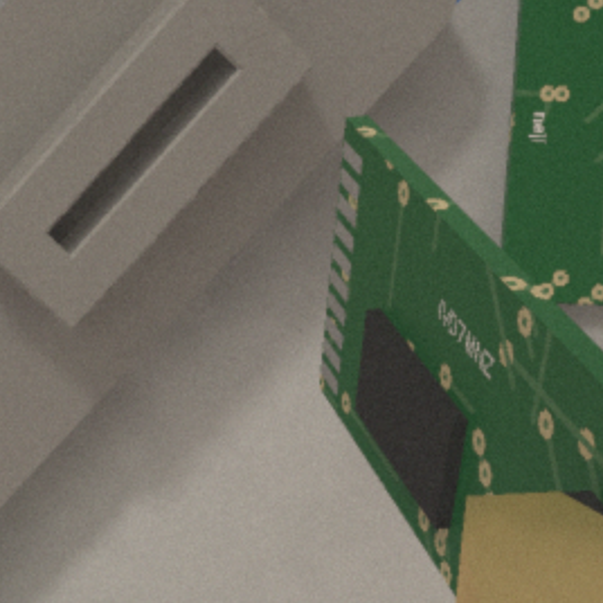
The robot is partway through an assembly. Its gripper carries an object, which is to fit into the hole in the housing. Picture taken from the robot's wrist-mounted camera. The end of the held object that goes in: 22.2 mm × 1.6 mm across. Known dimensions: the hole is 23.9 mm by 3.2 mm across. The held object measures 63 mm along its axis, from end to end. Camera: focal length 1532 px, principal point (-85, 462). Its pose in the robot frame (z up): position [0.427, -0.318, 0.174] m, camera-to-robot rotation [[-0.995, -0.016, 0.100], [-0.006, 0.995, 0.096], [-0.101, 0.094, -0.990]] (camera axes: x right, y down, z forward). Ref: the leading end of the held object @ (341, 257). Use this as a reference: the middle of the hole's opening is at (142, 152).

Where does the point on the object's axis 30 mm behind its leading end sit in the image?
(514, 478)
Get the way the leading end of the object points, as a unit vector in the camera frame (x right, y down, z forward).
[-0.11, -0.54, 0.83]
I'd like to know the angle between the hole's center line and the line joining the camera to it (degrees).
16.6 degrees
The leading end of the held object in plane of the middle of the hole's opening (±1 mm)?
No
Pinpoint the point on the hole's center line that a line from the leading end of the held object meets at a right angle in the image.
(280, 205)
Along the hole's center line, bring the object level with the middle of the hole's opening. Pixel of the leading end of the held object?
(190, 192)
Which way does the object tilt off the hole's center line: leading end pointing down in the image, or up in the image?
Up
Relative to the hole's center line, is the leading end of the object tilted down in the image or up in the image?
Up
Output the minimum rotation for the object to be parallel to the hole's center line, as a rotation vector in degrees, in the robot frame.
[15, 0, 4]
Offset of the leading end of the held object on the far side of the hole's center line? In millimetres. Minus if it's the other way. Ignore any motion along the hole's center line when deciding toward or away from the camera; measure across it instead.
6.1
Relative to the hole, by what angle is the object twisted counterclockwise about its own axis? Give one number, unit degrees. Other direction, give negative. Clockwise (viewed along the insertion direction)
47.5
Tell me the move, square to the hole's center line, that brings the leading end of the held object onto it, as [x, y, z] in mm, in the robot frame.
[4.8, -3.7, 1.9]
